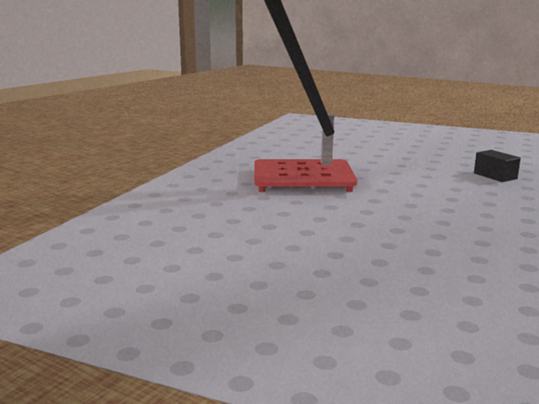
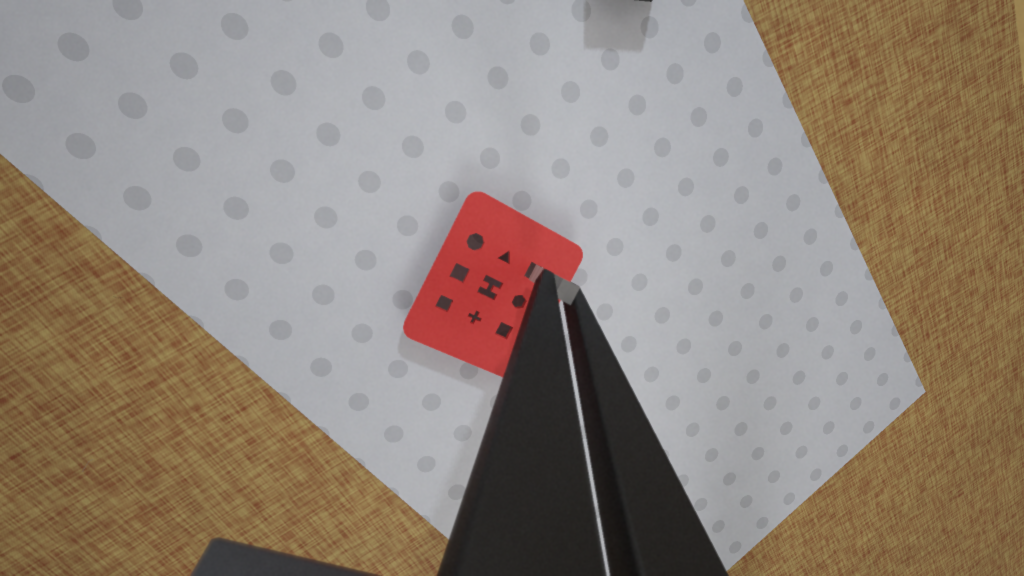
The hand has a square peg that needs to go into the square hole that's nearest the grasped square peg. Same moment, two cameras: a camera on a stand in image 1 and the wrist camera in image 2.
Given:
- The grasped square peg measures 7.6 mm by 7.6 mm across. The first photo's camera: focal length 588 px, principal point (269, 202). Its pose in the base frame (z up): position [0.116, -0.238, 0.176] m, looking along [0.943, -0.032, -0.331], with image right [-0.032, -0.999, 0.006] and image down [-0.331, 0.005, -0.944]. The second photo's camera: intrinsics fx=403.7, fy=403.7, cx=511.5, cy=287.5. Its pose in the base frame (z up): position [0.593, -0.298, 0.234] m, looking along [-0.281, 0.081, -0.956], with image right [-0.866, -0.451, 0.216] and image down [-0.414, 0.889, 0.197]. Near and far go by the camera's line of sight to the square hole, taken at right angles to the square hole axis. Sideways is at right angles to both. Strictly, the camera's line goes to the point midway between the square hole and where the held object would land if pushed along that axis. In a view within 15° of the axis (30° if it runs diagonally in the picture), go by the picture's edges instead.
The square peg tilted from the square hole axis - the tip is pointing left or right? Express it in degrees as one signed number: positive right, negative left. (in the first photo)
0

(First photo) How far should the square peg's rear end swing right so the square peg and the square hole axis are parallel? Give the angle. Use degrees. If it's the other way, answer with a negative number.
0
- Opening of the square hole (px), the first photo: (326, 174)
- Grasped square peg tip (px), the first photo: (326, 163)
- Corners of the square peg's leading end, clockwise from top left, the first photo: (320, 162), (330, 162), (332, 165), (321, 165)
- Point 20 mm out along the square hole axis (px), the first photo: (327, 148)
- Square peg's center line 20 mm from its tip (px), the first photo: (327, 137)
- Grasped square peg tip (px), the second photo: (539, 275)
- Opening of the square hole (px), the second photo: (534, 272)
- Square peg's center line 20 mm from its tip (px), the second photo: (553, 283)
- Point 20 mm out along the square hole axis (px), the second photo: (547, 279)
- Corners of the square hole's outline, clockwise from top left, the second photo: (531, 261), (545, 268), (537, 283), (523, 276)
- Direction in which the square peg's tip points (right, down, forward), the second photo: [-0.22, -0.20, 0.96]
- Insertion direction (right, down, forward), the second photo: [-0.22, -0.20, 0.96]
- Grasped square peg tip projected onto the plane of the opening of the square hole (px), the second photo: (534, 272)
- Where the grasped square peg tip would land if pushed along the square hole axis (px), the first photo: (326, 174)

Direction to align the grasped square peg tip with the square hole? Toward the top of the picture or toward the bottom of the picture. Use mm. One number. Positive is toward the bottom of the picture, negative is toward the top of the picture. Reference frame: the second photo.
-0.1
